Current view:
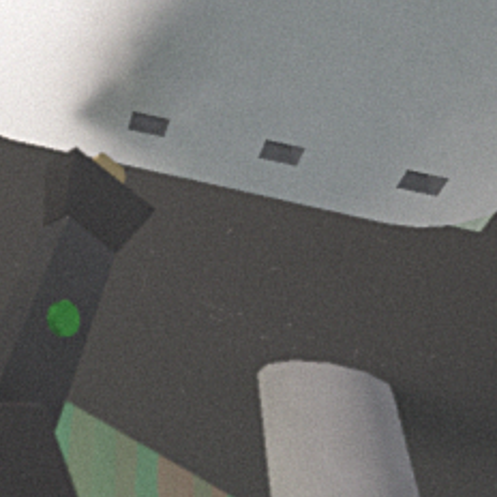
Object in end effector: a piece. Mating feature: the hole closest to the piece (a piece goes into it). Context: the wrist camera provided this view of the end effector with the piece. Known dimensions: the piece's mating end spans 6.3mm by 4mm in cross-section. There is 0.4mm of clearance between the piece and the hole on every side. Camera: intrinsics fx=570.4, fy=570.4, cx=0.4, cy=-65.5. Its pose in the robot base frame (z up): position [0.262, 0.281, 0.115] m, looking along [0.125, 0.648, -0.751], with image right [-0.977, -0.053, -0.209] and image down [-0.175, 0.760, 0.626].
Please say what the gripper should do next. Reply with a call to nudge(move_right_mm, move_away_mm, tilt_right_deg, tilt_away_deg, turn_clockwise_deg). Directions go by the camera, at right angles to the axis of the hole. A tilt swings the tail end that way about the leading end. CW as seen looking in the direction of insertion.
nudge(7.5, -2.0, 17, -9, -26)
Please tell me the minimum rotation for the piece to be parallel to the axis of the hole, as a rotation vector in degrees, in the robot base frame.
[12, -15, -3]
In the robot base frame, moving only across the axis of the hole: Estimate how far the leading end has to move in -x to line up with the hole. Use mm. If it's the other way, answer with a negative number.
7
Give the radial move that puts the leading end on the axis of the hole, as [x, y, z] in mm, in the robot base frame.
[-6.9, -3.4, -0.8]
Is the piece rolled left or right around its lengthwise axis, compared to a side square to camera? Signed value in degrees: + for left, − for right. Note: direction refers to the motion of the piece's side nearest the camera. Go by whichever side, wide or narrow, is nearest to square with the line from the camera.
-22.6
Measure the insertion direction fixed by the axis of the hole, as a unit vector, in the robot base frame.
[0.00, 0.22, -0.97]
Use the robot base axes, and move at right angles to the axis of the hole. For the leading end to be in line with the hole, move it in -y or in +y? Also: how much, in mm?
-y, 3 mm
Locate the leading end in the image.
[108, 161]
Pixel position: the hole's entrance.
[148, 124]
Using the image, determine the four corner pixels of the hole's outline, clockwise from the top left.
[132, 111], [170, 119], [164, 137], [127, 129]
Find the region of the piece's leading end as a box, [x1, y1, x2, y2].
[94, 151, 122, 171]
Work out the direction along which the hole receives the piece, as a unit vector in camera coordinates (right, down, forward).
[0.19, -0.44, 0.88]
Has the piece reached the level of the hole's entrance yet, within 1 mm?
No
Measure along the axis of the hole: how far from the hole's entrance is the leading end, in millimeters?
8 mm
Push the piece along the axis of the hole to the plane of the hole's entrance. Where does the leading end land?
[109, 129]
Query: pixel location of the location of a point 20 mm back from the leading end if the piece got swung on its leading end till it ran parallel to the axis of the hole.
[105, 264]
